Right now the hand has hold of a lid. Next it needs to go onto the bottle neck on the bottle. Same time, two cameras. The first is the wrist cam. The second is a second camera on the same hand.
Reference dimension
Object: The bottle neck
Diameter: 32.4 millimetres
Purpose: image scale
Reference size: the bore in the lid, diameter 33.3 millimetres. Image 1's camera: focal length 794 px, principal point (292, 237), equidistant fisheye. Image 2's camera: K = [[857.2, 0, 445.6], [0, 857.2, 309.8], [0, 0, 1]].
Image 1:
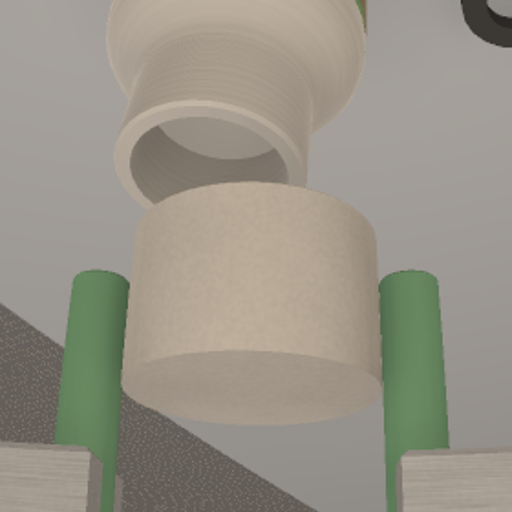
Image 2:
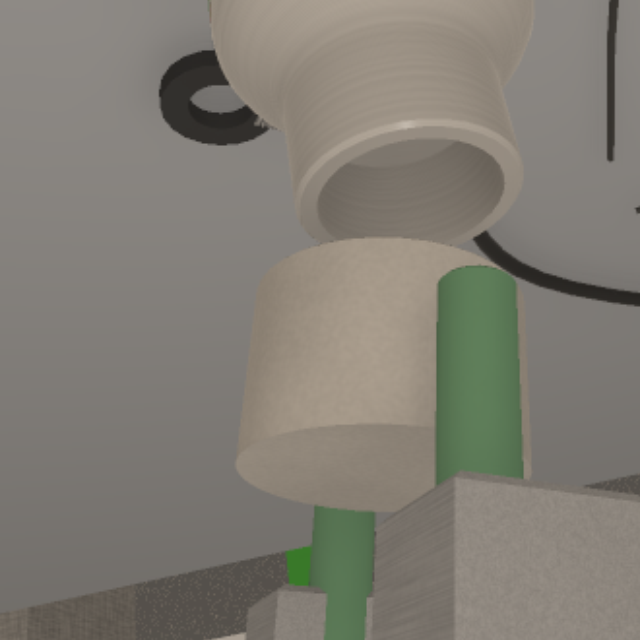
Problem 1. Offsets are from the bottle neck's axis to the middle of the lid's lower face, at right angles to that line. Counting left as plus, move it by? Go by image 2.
-5.6 mm
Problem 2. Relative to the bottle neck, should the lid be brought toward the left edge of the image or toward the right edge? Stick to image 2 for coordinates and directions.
It should be brought toward the right edge.
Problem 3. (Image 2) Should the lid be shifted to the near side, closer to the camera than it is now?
Yes
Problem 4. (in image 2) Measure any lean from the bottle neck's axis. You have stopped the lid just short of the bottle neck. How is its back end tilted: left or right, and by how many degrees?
Left, 11°
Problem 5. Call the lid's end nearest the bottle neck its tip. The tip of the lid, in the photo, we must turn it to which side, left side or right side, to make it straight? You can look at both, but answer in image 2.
left
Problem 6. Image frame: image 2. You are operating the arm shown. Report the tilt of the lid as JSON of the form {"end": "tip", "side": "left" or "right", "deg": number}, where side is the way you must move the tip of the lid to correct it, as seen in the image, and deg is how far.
{"end": "tip", "side": "left", "deg": 11}
